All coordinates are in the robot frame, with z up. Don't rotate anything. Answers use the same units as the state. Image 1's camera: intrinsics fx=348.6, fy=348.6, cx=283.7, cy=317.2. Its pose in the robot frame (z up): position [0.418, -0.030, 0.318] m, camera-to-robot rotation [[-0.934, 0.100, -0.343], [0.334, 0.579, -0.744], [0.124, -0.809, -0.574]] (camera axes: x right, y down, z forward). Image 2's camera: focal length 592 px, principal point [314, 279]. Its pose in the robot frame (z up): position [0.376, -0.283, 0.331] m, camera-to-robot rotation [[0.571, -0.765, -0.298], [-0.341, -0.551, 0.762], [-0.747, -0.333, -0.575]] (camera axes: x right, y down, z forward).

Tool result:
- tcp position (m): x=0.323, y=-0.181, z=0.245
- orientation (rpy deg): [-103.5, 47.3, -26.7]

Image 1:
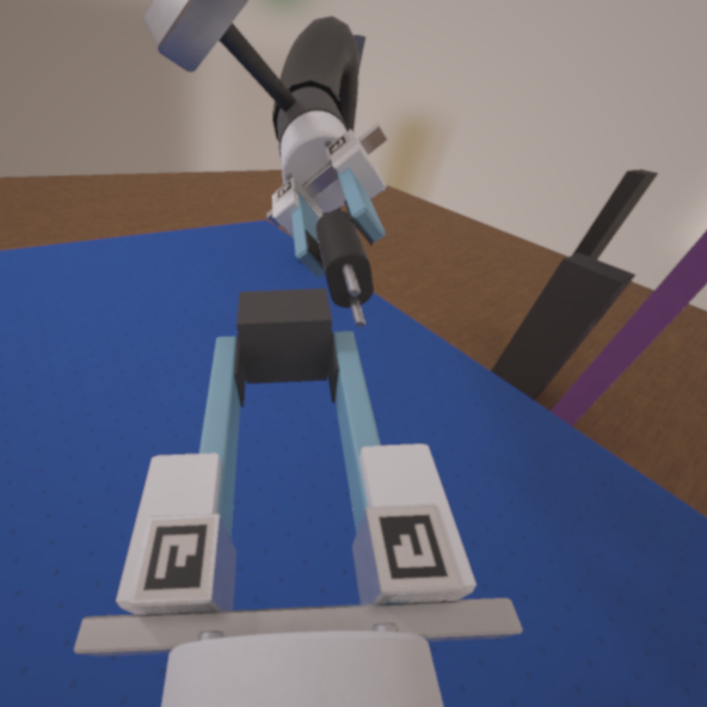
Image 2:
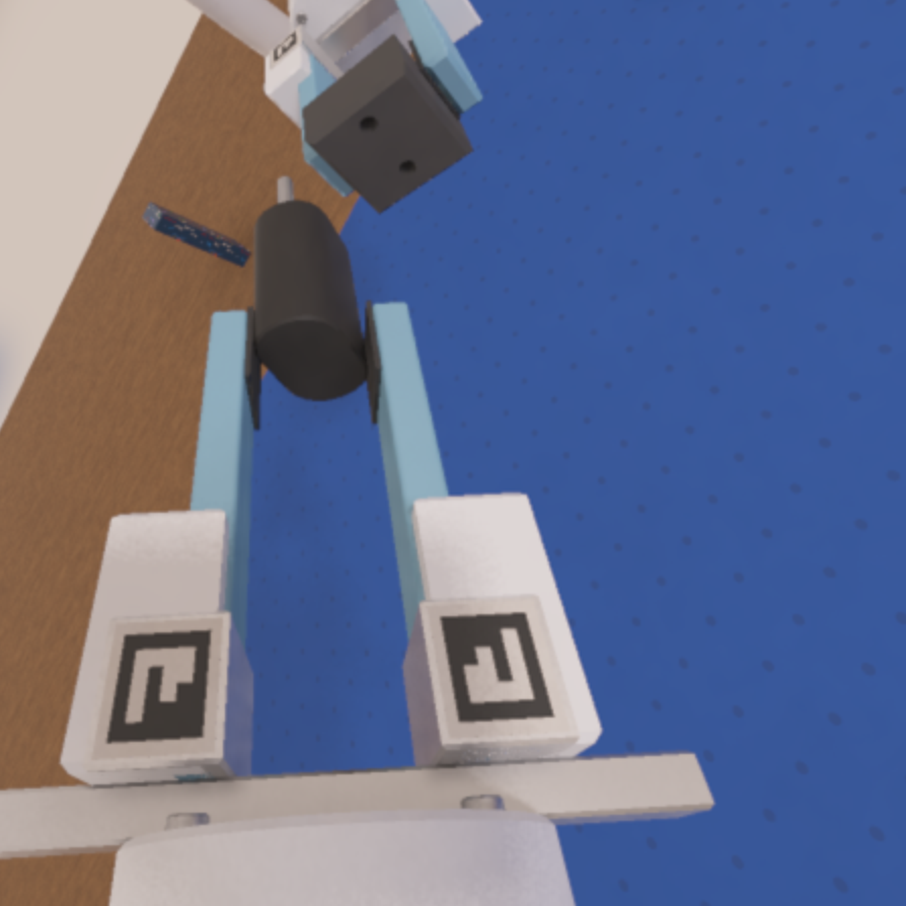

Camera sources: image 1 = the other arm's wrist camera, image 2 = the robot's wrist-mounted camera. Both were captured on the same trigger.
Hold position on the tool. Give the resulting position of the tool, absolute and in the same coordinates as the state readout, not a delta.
x=0.323, y=-0.181, z=0.245
